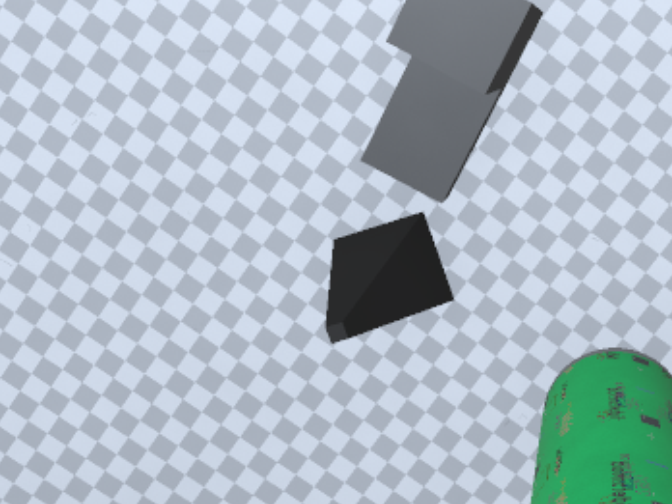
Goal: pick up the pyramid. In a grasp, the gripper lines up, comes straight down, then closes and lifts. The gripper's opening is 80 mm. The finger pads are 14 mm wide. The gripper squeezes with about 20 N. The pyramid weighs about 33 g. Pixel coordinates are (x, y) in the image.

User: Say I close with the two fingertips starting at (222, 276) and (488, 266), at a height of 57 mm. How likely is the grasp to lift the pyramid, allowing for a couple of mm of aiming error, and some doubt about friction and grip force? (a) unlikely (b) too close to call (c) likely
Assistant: b
